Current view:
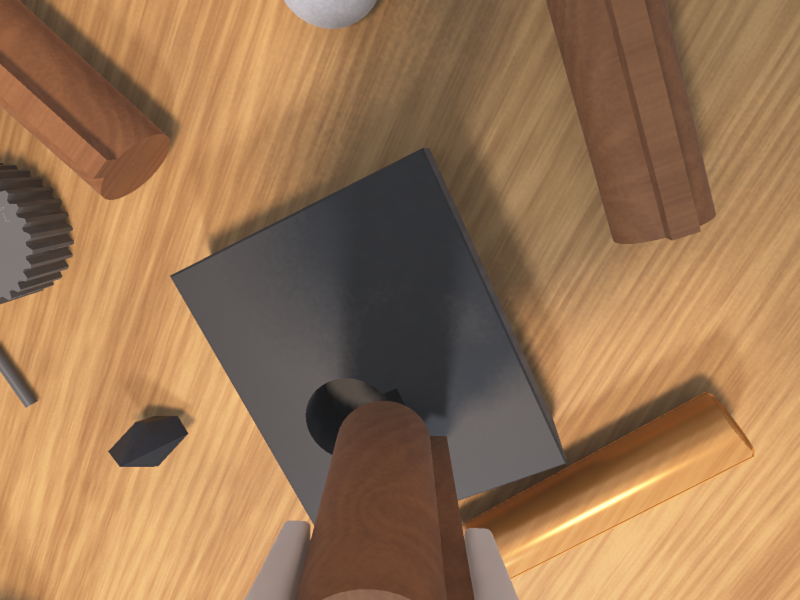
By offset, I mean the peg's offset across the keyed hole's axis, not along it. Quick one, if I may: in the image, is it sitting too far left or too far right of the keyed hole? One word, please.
right
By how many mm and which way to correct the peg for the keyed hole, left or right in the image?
11 mm left
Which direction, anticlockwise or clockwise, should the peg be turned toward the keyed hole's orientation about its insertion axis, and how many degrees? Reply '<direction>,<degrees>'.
anticlockwise,28
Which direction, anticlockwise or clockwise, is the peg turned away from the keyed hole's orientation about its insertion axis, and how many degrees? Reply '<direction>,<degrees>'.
clockwise,28
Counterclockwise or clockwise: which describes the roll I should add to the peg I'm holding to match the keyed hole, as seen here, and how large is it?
Counterclockwise, 28°.
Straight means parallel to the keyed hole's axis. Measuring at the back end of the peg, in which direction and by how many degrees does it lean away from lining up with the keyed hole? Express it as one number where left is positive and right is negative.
-5°
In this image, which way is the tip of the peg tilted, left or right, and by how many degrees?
Left, 5 degrees
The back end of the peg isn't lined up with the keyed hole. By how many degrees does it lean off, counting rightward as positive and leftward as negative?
+5°
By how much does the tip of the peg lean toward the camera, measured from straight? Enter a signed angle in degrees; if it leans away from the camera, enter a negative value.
-5°
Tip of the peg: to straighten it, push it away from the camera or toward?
Toward
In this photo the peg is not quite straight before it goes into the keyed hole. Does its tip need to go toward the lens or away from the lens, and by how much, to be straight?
Toward the lens, 5°
